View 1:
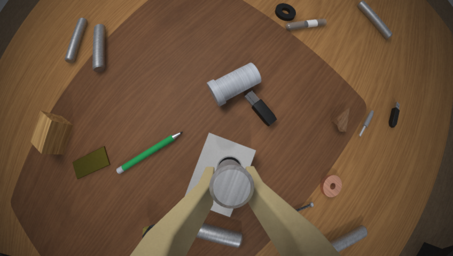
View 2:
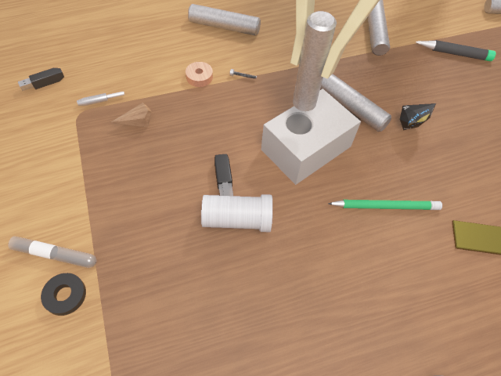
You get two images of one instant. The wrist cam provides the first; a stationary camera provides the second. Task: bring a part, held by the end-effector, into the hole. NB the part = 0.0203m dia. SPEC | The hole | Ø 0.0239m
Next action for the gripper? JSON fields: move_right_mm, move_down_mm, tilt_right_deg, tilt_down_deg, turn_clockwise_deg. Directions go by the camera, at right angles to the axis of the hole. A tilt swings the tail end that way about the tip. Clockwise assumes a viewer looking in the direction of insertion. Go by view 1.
{"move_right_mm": 1.0, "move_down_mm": 0.3, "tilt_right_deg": 0, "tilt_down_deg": 0, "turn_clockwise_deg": 0}
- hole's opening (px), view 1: [229, 168]
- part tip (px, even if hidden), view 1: [229, 170]
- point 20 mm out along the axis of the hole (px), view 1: [230, 170]
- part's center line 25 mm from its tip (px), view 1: [229, 174]
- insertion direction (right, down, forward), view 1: [0.00, 0.13, 0.99]
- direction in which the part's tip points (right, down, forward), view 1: [0.00, 0.13, 0.99]
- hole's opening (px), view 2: [299, 123]
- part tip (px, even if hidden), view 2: [304, 103]
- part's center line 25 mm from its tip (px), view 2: [308, 82]
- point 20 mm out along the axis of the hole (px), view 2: [302, 108]
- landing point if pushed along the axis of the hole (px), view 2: [299, 123]
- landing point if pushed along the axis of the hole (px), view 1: [228, 168]

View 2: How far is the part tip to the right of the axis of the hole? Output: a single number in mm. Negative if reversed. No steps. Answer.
+1

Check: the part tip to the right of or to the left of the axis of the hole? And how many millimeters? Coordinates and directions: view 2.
1 mm right
